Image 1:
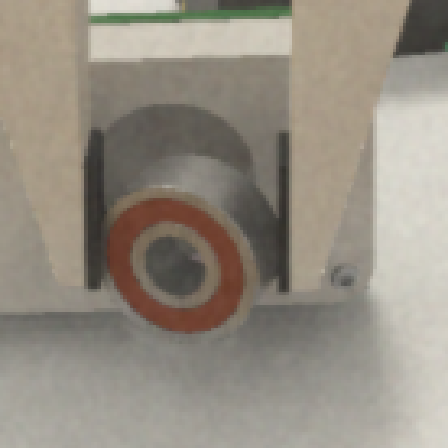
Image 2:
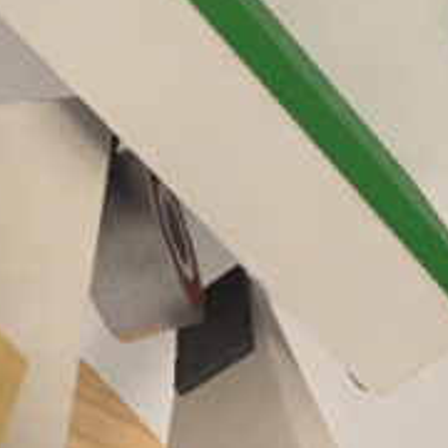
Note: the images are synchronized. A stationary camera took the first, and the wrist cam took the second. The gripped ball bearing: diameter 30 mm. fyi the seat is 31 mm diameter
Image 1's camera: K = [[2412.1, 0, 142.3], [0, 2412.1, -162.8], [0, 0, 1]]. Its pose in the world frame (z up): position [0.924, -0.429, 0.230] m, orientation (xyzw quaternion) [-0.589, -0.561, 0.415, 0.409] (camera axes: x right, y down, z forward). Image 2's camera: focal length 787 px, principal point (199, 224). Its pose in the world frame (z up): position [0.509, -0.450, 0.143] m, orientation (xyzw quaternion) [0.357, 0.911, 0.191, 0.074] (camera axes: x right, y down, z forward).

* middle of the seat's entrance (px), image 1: (170, 181)
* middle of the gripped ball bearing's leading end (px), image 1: (201, 233)
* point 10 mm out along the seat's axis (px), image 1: (171, 207)
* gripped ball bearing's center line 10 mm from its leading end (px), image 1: (180, 259)
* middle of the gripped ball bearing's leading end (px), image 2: (176, 230)
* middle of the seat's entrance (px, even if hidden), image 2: (212, 168)
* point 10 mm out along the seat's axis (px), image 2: (163, 209)
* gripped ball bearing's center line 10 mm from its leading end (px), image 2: (117, 249)
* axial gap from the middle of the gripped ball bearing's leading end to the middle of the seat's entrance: 12.2 mm
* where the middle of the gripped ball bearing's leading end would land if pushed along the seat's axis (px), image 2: (233, 183)
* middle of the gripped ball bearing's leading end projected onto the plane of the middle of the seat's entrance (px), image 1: (199, 200)

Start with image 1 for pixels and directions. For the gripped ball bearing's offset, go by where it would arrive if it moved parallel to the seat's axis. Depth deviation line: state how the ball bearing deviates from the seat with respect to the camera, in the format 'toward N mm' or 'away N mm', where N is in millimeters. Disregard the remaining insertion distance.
away 4.2 mm

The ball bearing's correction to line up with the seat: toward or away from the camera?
Toward

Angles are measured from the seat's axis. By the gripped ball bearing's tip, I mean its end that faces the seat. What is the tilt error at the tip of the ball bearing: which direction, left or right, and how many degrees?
Right, 23°
